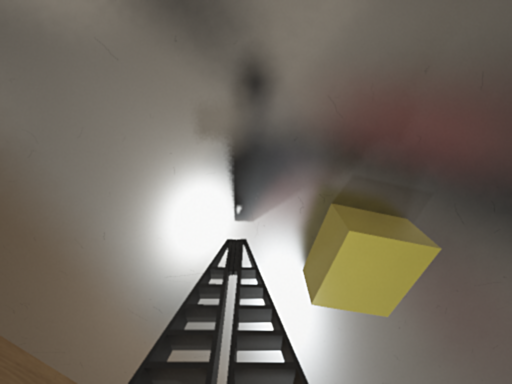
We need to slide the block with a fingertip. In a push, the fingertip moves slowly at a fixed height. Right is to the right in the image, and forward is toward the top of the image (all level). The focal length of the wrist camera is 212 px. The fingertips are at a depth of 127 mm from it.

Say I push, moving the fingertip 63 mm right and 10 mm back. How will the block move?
It slides along with almost no turn.

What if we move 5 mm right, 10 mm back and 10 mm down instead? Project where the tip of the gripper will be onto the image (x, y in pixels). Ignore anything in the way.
(245, 242)

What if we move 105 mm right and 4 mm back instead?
(409, 245)

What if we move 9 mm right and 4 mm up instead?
(250, 245)

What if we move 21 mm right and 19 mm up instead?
(275, 264)
